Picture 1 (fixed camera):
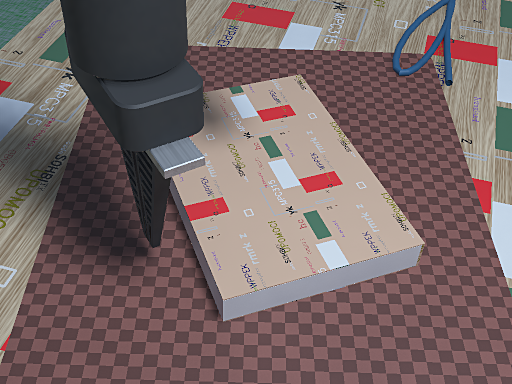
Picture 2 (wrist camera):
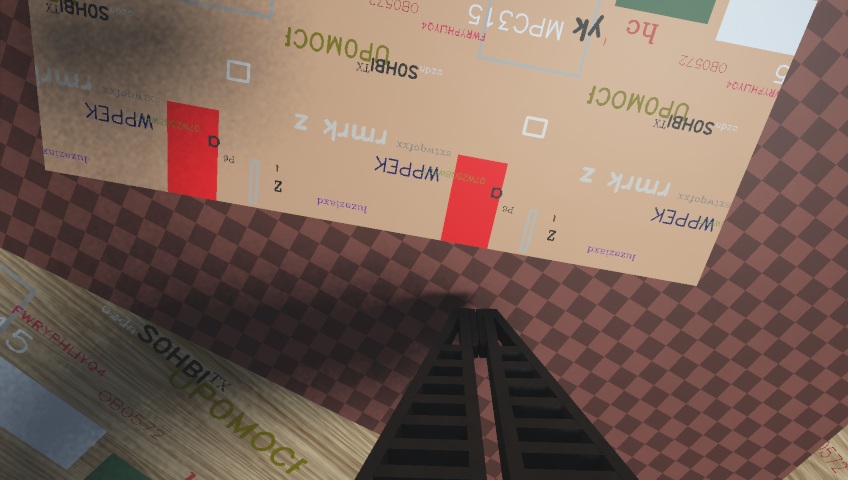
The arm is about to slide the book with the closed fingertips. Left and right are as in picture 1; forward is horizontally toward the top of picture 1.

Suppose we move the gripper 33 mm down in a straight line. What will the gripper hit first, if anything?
The table
